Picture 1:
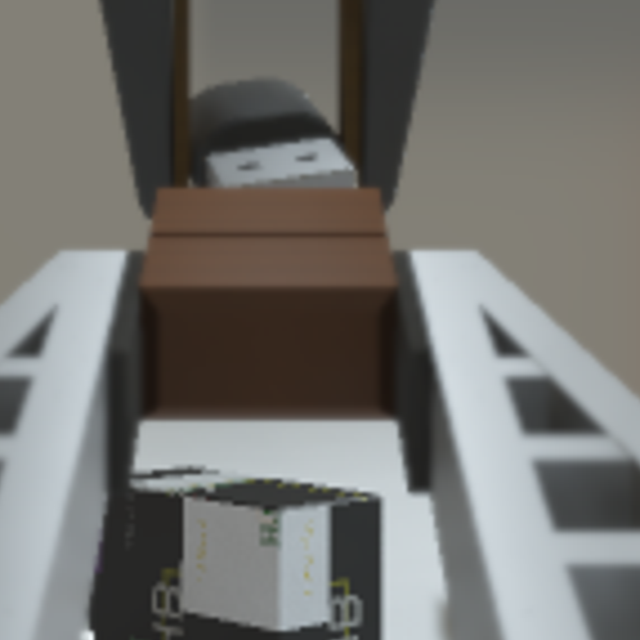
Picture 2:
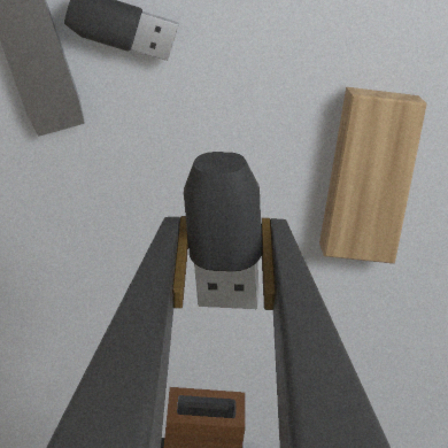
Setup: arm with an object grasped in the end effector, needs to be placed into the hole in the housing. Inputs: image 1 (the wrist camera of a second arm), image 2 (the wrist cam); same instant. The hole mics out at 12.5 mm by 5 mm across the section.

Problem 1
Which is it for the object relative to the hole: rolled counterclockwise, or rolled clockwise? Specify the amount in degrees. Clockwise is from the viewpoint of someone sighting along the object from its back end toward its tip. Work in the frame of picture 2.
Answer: clockwise, 7°
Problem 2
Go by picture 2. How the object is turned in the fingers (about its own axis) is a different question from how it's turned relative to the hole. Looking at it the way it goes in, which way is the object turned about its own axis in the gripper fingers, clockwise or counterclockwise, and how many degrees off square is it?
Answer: 7° clockwise
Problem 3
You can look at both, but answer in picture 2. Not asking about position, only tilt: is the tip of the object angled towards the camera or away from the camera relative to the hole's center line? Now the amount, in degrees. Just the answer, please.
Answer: away, 1°
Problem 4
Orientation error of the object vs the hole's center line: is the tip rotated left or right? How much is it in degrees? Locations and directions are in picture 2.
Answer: right, 9°
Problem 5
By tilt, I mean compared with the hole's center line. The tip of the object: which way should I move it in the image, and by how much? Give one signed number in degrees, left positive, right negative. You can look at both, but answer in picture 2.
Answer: 9°
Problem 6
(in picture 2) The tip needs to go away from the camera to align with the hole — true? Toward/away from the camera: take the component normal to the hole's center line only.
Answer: no
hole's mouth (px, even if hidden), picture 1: (268, 246)
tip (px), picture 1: (291, 202)
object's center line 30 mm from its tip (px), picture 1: (243, 125)
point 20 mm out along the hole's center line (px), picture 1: (268, 183)
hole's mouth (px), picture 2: (206, 406)
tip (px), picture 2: (228, 300)
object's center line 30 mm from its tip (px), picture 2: (220, 177)
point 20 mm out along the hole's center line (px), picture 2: (215, 338)
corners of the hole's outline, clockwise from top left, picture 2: (178, 395), (235, 399), (235, 418), (176, 414)
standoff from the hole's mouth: 2.70 cm
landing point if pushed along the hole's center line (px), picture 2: (216, 394)
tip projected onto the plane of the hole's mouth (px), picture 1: (294, 291)
